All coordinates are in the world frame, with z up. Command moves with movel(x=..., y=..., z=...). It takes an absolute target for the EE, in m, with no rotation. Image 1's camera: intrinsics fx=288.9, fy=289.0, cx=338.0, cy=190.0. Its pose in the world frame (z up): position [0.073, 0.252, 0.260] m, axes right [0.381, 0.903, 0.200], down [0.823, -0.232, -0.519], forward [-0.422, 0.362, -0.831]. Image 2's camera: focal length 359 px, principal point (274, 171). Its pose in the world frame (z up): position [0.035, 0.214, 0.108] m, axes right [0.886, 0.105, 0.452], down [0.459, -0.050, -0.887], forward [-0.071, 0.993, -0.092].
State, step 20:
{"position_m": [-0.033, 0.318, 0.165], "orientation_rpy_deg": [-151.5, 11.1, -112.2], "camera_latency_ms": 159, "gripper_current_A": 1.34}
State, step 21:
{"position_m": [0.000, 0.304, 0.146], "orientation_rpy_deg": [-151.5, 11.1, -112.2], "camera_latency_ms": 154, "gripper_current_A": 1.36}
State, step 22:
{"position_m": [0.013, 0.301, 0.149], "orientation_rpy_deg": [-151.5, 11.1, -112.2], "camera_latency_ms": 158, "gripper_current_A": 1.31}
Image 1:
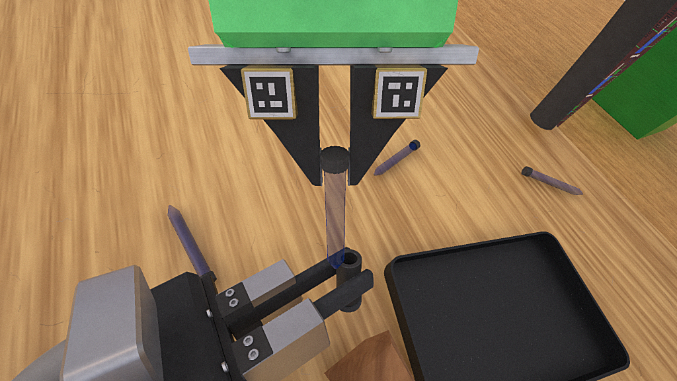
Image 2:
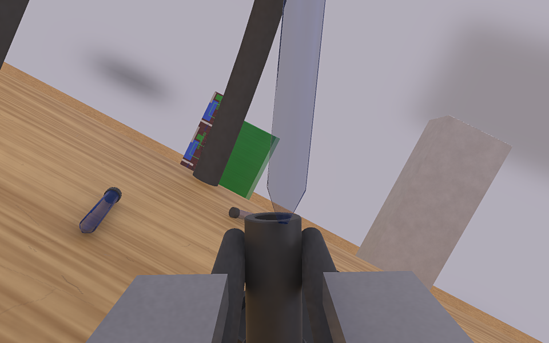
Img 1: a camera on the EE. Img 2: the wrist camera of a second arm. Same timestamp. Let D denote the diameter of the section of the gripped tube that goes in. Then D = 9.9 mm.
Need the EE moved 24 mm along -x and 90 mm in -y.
movel(x=-0.011, y=0.211, z=0.149)
